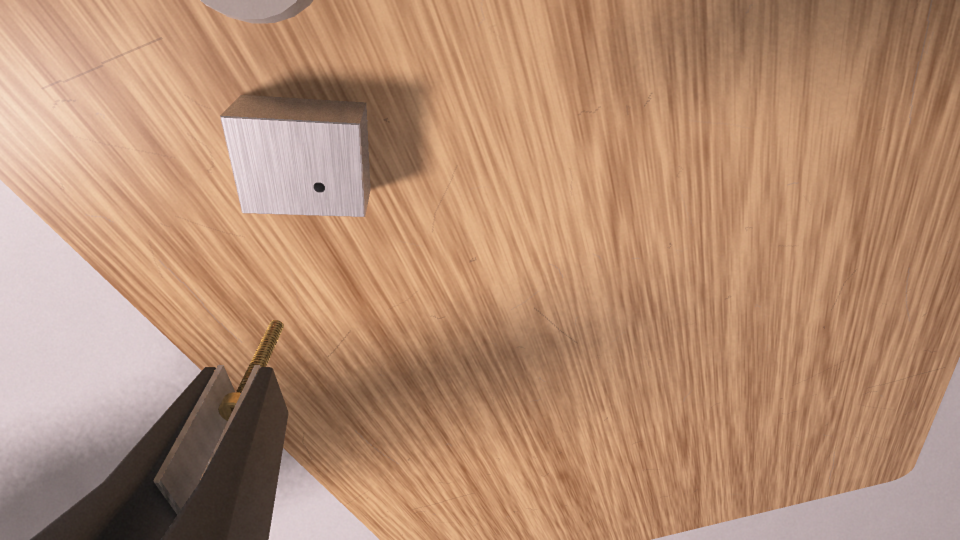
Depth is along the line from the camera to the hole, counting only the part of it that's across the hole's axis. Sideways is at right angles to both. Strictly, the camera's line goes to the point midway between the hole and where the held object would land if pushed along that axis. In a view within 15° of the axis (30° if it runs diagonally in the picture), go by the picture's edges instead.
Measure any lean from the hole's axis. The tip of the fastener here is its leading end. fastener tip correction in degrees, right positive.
-4
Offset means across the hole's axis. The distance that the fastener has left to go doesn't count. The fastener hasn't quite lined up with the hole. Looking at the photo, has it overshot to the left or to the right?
It has overshot to the right.
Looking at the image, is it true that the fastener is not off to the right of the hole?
No
